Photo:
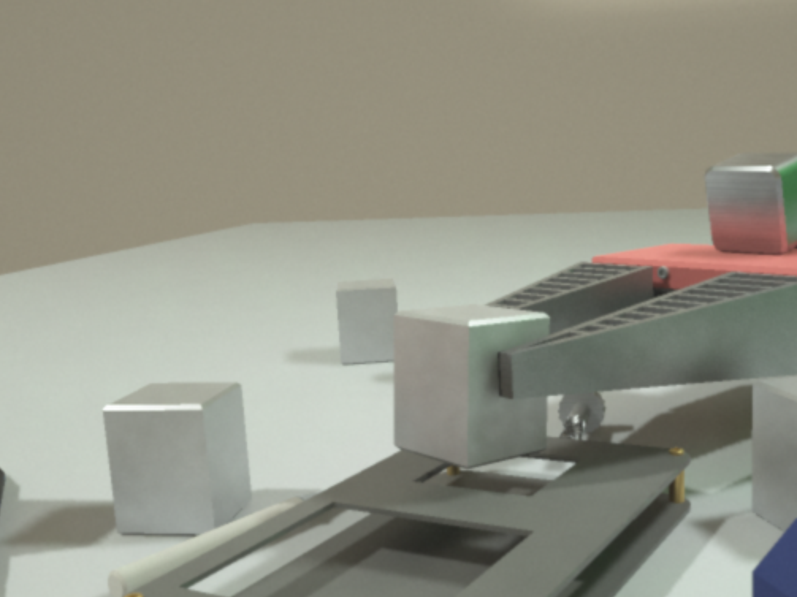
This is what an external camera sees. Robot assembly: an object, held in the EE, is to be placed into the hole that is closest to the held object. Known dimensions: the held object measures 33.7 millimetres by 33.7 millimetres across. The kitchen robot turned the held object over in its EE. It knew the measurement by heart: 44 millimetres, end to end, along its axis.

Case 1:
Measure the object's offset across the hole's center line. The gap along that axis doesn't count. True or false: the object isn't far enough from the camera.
True
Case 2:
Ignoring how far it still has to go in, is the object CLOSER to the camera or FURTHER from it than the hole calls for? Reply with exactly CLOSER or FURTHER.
CLOSER
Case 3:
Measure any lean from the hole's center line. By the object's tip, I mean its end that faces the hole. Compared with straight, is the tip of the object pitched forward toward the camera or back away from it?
The tip is pitched forward toward the camera.
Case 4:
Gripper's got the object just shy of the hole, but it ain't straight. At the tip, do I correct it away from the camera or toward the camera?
Away
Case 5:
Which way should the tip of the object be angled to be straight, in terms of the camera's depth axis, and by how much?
Away from the camera, 2°
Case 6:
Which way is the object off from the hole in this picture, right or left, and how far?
Left, 9 mm
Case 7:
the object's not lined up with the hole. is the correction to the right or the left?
to the right
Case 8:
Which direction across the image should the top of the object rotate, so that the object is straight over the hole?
Left
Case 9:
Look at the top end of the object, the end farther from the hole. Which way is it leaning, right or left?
Right
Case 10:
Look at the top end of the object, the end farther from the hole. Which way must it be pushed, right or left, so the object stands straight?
Left
